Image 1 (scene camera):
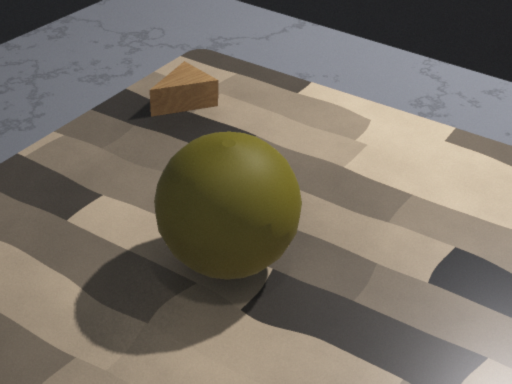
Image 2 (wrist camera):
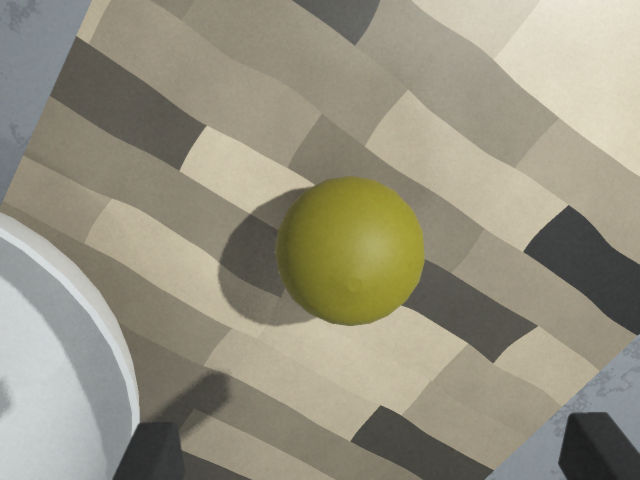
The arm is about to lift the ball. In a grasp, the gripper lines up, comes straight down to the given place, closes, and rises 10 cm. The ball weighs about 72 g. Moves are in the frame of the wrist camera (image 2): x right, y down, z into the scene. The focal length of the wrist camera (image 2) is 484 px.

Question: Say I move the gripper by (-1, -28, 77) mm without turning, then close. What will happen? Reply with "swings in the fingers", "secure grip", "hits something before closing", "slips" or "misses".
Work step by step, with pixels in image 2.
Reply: Open fingertips: (239, 282) and (455, 277)
Their height above the table: 57 mm
Way in: clear.
The fingers overlap it by 5 mm from their tips.
They meet a corner or a slope.
That's too steep for friction to hold.
Answer: slips

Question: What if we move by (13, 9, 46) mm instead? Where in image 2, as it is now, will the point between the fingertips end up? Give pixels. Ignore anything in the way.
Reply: (398, 409)

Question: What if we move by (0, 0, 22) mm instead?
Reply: (362, 407)

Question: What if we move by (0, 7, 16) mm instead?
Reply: (364, 445)

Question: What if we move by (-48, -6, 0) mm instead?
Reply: (139, 414)
